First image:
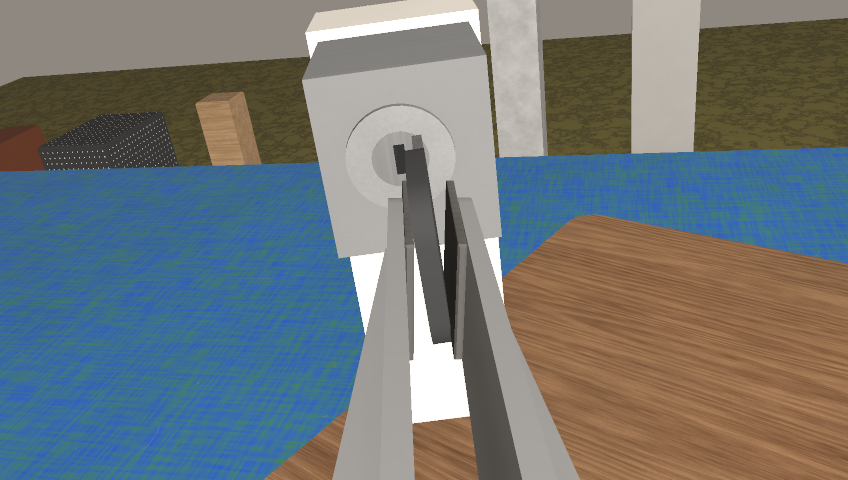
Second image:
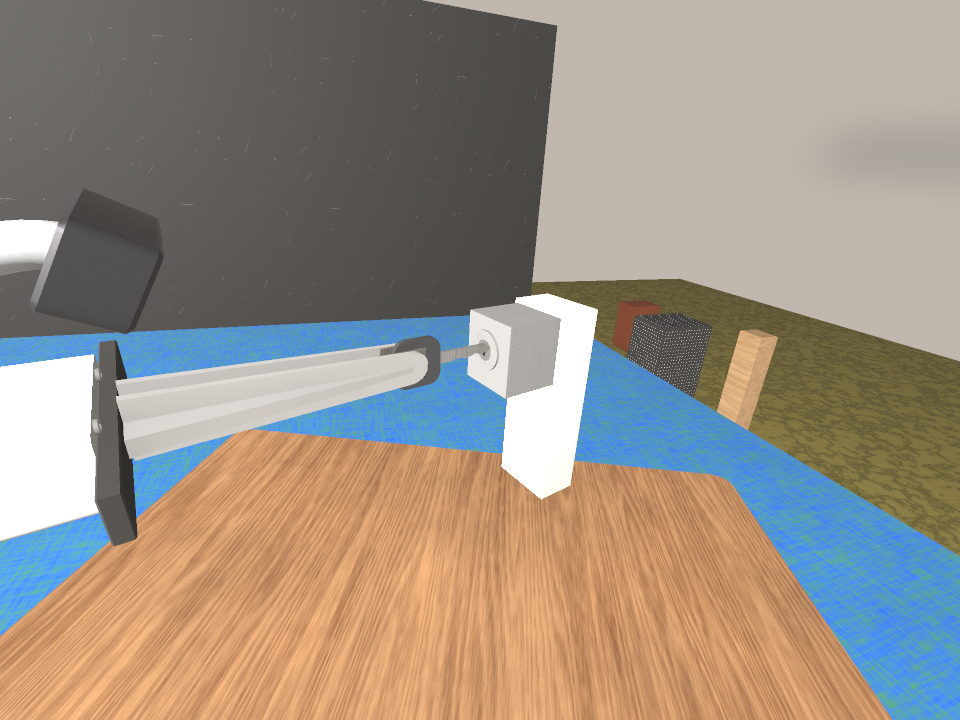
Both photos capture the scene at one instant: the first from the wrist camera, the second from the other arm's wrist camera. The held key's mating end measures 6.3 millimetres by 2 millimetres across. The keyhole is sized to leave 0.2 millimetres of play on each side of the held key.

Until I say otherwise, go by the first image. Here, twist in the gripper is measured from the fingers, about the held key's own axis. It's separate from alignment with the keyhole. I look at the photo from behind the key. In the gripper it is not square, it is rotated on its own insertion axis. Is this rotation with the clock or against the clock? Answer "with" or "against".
against
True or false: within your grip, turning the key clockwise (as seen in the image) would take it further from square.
False
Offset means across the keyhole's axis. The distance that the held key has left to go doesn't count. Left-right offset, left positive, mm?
-3.9 mm
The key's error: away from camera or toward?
Toward the camera.
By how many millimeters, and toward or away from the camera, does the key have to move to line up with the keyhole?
3.1 mm away from the camera.
